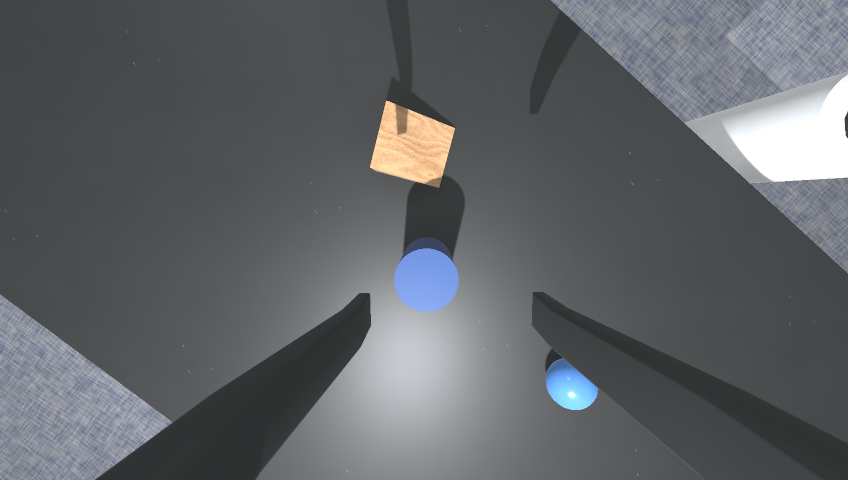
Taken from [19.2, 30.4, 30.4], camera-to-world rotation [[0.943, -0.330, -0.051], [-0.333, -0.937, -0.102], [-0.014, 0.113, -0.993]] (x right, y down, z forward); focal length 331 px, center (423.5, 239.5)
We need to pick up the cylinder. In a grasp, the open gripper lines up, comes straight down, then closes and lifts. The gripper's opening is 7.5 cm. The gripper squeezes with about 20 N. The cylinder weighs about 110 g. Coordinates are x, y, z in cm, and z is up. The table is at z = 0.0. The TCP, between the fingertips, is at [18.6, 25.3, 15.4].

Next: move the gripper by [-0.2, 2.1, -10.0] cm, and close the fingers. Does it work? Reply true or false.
false

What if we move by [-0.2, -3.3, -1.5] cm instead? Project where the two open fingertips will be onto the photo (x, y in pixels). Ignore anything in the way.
[394, 359] and [538, 358]

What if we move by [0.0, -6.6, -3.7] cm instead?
[420, 391] and [546, 391]

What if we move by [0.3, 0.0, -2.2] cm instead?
[382, 295] and [523, 294]

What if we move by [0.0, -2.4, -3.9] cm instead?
[396, 326] and [524, 325]

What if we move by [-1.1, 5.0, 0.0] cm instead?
[310, 217] and [476, 215]

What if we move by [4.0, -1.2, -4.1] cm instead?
[453, 284] and [581, 283]

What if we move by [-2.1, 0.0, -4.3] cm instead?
[350, 297] and [475, 297]

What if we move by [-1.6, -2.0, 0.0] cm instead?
[354, 358] and [512, 358]
